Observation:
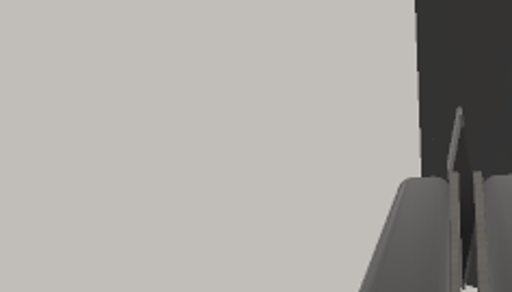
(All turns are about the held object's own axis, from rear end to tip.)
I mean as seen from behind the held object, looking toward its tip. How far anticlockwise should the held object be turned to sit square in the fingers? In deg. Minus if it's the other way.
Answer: 12.1
